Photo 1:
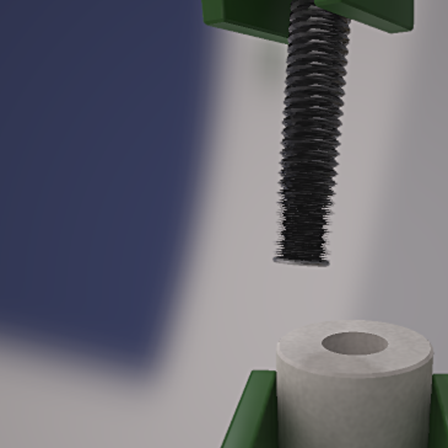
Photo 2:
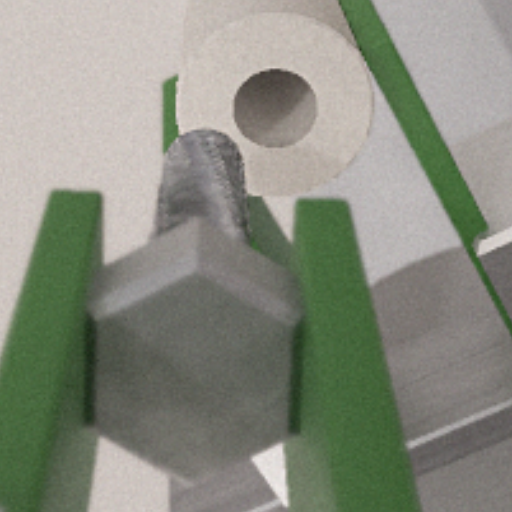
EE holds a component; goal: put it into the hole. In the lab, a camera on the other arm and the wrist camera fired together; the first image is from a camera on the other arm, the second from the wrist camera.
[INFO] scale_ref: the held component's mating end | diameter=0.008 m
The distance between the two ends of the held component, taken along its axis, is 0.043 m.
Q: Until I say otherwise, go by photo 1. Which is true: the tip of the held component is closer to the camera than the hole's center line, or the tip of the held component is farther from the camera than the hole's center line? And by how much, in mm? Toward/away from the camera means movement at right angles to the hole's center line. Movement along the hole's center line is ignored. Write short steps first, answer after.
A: Photo 1: tip at [301, 263], hole at [354, 342]
Photo 2: tip at [203, 166], hole at [275, 108]
Let g be the gap along the axis, d the offset away from photo 1's camera, and s the offset to the right in photo 1
s ≈ -7.3 mm
In photo 1 it looks 10.4 mm out along the axis: 0.94 g + 0.35 d + 0.02 s = 10.4
In photo 2 it looks 4.5 mm out along the axis: 0.38 g - 0.85 d - 0.36 s = 4.5
Solving: g = 10.3 mm, d = 2.4 mm
Answer: farther, 2.4 mm

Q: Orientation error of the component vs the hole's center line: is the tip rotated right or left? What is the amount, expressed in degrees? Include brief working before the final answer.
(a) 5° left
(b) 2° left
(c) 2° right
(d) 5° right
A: Tip at [301, 263]
30 mm back along its center line: [319, 27]
If it were straight, that would be at [298, 14]
The difference has a component of 19.9 px right
At about 8.18 px/mm, that's 19.9 / 8.18 = 2.4 mm
Its rear end leans asin(2.4 / 30) = 5° that way, so its tip points left
Answer: a

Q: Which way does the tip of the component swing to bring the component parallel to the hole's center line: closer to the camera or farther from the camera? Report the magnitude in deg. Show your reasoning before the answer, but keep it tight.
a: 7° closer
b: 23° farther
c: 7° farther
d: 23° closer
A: If it were straight, the component would be seen about 79° from end-on
It's seen about 86° from end-on
Its rear end leans 86 - 79 = 7° farther from the camera, so its tip points closer to the camera
Answer: c

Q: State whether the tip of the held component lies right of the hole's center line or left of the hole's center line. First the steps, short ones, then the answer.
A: Tip at [301, 263], hole at [354, 342]
Gap along the axis ≈ 10.3 mm
Pushed straight in, it lands at [301, 336]
Its miss has a component of 53.0 px left
Scale that way ≈ 7.29 px/mm
Offset = 53.0 / 7.29 = 7.3 mm
Answer: left
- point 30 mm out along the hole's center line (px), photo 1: [359, 106]
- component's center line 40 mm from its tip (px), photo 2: [193, 356]
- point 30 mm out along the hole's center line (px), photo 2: [296, 254]
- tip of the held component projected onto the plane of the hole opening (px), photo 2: [204, 124]
